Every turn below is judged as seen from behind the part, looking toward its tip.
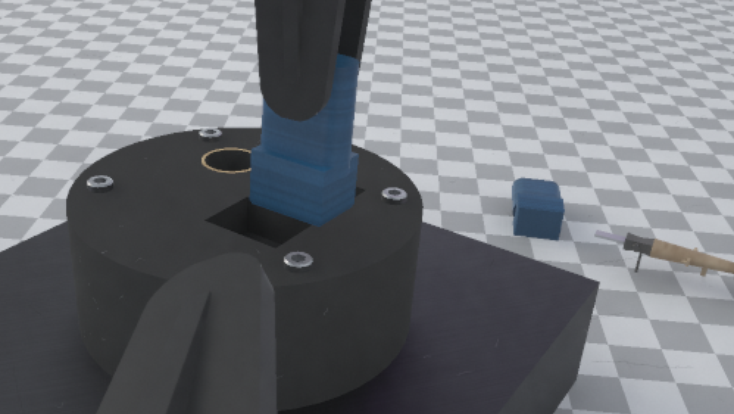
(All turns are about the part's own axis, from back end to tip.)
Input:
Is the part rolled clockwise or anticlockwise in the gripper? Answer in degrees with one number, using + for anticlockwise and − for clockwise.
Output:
-10
